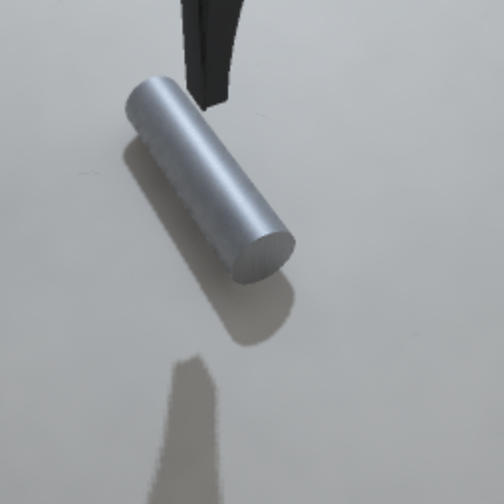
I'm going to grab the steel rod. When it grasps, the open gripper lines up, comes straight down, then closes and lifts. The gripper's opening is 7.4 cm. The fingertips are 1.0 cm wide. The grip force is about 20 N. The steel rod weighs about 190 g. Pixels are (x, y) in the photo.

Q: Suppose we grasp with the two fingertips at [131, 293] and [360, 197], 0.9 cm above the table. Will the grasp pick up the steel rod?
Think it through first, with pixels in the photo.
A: Way in: clear.
The fingers overlap it by 1.2 cm from their tips.
Width at the pads: 2.0 cm
Once gripped, the pads press on it head-on.
Weight: about 190 g
Center of mass: [202, 172], 3.0 cm horizontally from the middle of where it's gripped
The pads can hold that.
Answer: Yes.
